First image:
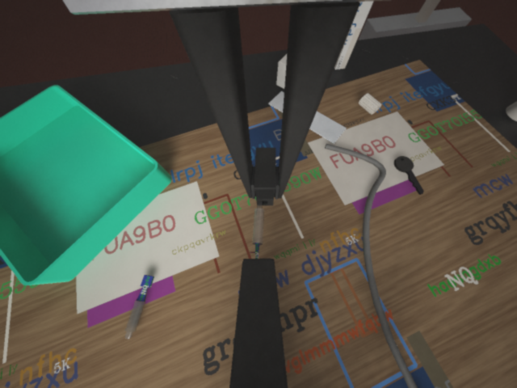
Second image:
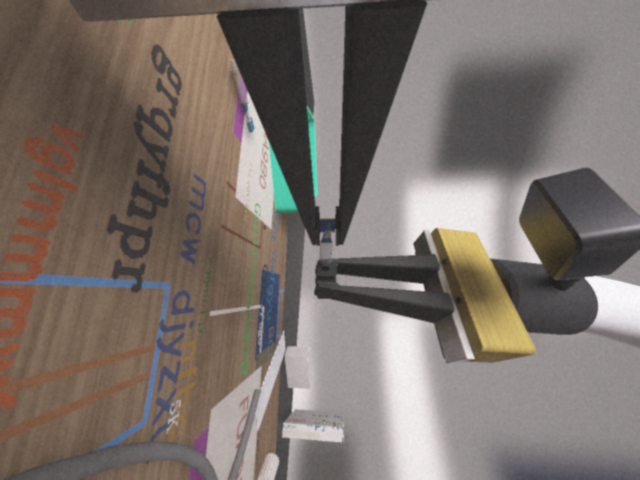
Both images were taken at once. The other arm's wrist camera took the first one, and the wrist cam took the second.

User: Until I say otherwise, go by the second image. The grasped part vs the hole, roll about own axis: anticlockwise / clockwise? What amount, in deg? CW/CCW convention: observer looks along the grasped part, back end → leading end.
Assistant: Unclear from this view: somewhere between 22° clockwise and 13° anticlockwise. A closer look or another angle would help.
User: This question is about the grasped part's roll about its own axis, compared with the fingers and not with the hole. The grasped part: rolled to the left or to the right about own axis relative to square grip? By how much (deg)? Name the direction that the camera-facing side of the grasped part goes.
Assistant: Hard to tell from this view: somewhere between 29° left and 6° right. I'd look again from closer, or from another side.
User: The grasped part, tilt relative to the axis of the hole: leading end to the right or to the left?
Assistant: left
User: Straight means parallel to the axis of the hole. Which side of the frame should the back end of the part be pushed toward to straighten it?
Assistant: Left
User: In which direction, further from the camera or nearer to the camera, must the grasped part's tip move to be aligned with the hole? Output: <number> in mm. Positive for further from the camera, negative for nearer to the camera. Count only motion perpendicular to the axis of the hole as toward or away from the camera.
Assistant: -4
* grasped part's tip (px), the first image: [259, 202]
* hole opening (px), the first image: [264, 202]
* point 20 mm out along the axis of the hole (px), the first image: [264, 230]
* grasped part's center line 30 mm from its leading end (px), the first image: [257, 246]
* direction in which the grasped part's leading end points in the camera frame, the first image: [0.06, -0.89, 0.45]
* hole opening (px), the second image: [325, 268]
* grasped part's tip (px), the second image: [325, 264]
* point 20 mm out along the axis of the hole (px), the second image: [324, 254]
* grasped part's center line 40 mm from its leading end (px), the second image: [327, 230]
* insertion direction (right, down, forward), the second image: [0.05, 0.60, 0.80]
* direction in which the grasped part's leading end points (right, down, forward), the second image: [-0.02, 0.62, 0.79]
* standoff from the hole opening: 0 mm
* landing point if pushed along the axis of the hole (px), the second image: [325, 264]
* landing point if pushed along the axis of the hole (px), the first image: [259, 202]
